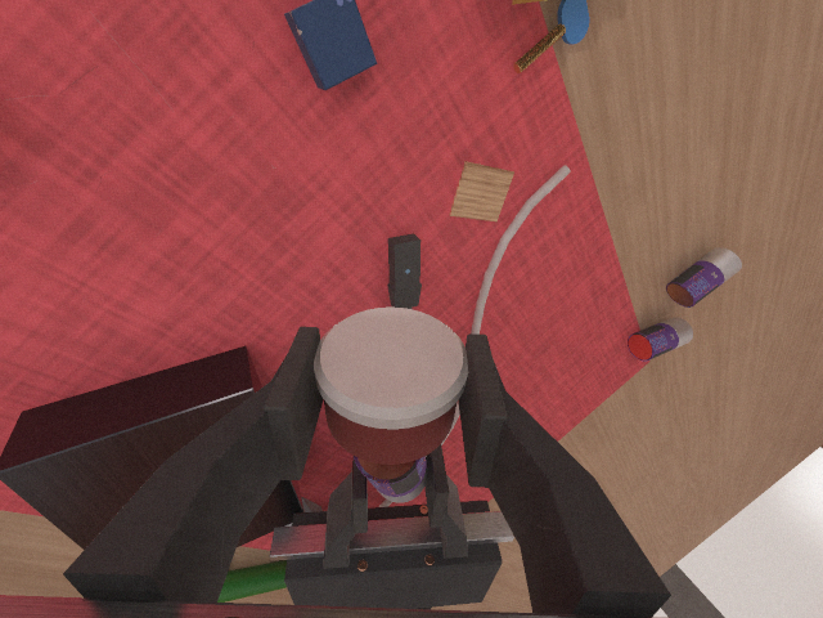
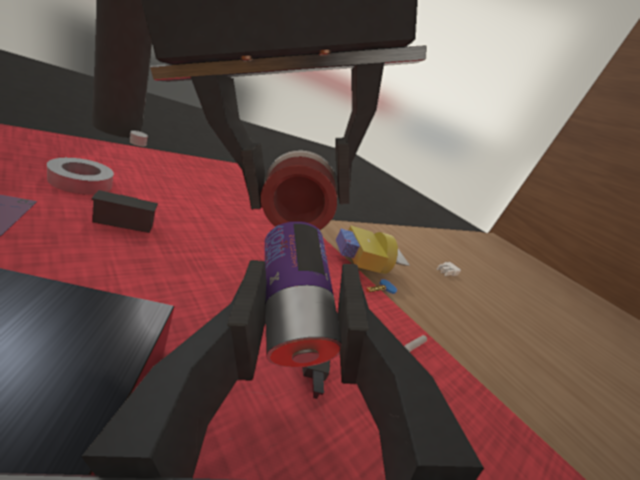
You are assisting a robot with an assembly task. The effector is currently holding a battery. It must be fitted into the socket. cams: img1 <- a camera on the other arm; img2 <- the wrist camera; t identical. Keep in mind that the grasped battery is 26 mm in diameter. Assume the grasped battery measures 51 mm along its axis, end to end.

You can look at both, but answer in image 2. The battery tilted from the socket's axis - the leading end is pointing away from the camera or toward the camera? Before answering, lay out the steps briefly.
If it were straight, the battery would be seen about 31° from end-on
It's seen about 49° from end-on
Its back end leans 49 - 31 = 18° away from the camera, so its leading end points toward the camera
So: toward

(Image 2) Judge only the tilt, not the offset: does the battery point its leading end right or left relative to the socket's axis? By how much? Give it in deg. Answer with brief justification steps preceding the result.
Leading end at [294, 241]
50 mm back along its center line: [305, 354]
If it were straight, that would be at [280, 327]
The difference has a component of 30.0 px right
At about 3.15 px/mm, that's 30.0 / 3.15 = 9.5 mm
Its back end leans asin(9.5 / 50) = 11° that way, so its leading end points left
So: left, 11 deg

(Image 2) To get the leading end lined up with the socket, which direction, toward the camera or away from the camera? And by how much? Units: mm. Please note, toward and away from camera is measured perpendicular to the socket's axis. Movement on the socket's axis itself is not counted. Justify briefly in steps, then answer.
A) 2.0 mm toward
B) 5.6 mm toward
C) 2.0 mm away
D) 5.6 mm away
Image 2: leading end at [294, 241], socket at [299, 202]
Image 1: leading end at [387, 445], socket at [390, 406]
Let g be the gap along the axis, d the offset away from image 2's camera, and s the offset to the right in image 2
s ≈ 0.5 mm
In image 2 it looks 17.2 mm out along the axis: 0.41 g + 0.91 d = 17.2
In image 1 it looks 14.0 mm out along the axis: 0.62 g - 0.77 d - 0.16 s = 14.0
Solving: g = 29.6 mm, d = 5.6 mm
So: B

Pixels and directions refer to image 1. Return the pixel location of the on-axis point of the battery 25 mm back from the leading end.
[395, 460]

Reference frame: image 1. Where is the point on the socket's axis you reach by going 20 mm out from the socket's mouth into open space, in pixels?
[389, 443]

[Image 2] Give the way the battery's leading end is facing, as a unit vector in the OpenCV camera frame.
[-0.13, -0.75, 0.65]

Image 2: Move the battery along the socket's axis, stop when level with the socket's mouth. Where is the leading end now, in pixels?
[298, 212]

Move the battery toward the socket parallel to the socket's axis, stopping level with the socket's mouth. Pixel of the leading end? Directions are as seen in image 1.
[389, 392]

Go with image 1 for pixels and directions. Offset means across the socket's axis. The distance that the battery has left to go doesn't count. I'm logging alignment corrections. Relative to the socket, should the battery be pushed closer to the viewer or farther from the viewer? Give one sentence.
It should be pushed closer to the viewer.

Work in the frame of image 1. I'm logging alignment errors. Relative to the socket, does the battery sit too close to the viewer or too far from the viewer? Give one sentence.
It sits too far from the viewer.
